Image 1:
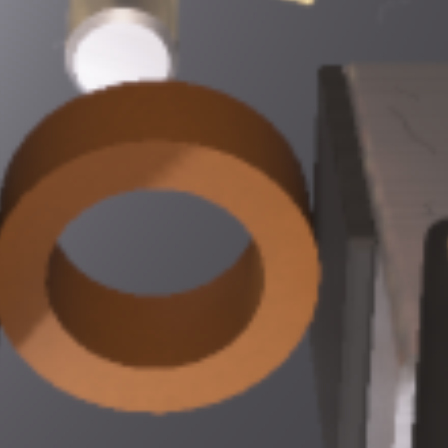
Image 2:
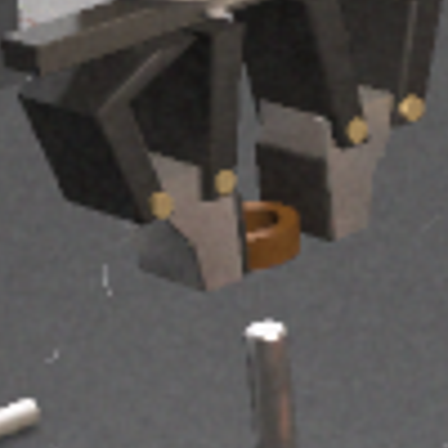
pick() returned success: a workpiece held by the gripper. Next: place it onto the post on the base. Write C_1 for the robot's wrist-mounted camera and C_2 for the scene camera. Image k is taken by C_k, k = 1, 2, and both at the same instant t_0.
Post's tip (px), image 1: (121, 63)
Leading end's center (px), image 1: (154, 210)
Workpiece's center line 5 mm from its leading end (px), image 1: (155, 263)
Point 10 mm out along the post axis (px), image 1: (120, 147)
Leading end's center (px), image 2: (249, 252)
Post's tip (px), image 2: (265, 328)
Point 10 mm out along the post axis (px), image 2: (261, 280)
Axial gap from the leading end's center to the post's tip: 16.4 mm
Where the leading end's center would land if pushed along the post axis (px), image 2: (256, 331)
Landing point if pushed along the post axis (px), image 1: (152, 64)
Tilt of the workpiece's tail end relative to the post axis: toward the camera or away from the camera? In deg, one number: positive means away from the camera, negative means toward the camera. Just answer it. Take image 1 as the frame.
0
